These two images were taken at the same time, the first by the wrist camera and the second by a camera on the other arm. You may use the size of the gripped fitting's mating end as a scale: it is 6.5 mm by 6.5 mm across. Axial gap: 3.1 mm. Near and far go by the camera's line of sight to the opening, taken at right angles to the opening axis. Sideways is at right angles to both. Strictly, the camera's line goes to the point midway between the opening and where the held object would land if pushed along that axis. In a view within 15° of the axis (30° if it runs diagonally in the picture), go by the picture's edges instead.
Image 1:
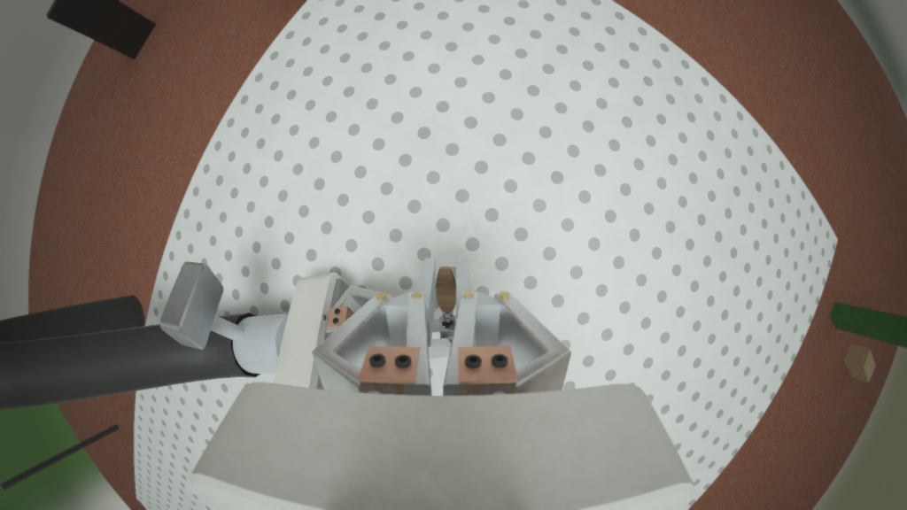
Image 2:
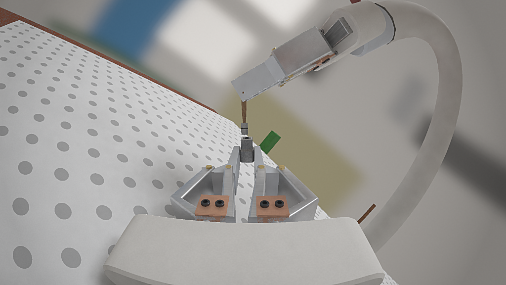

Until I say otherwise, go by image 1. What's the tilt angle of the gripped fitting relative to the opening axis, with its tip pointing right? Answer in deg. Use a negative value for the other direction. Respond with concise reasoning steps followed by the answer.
Tip at [447, 318]
50 mm back along its center line: [445, 275]
If it were straight, that would be at [430, 277]
The difference has a component of 14.3 px right
At about 1.92 px/mm, that's 14.3 / 1.92 = 7.4 mm
Its back end leans asin(7.4 / 50) = 9° that way, so its tip points left
=> -9
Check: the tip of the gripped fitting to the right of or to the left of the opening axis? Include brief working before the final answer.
Tip at [447, 318], opening at [447, 323]
Gap along the axis ≈ 3.1 mm
Pushed straight in, it lands at [448, 320]
Its miss has a component of 2.5 px right
Scale that way ≈ 1.53 px/mm
Offset = 2.5 / 1.53 = 1.6 mm
=> right
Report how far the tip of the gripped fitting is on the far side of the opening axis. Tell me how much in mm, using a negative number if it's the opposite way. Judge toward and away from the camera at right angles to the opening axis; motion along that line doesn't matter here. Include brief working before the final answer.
Image 1: tip at [447, 318], opening at [447, 323]
Image 2: tip at [244, 134], opening at [246, 137]
Let g be the gap along the axis, d the offset away from image 1's camera, and s the offset to the right in image 1
s ≈ 1.6 mm
In image 1 it looks 2.8 mm out along the axis: 0.45 g + 0.89 d - 0.01 s = 2.8
In image 2 it looks 3.3 mm out along the axis: 0.96 g - 0.09 d + 0.25 s = 3.3
Solving: g = 3.2 mm, d = 1.6 mm
=> 1.6
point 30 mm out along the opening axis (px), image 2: [246, 106]
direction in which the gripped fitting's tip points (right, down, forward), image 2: [0.02, 0.99, 0.14]
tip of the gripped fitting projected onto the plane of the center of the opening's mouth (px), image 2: [244, 137]
